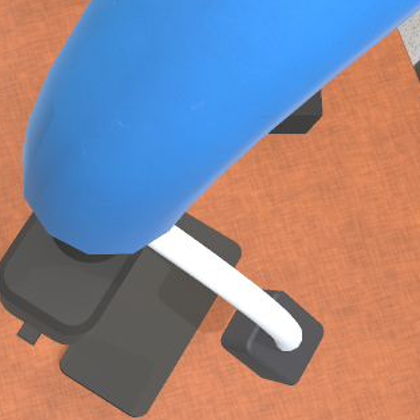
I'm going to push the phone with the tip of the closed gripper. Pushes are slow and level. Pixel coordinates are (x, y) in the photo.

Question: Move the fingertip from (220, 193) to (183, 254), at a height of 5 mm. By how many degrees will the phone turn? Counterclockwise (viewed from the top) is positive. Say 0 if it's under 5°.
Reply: 0

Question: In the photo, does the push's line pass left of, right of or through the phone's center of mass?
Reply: Through it

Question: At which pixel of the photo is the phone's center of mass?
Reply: (151, 308)

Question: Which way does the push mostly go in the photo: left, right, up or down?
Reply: down
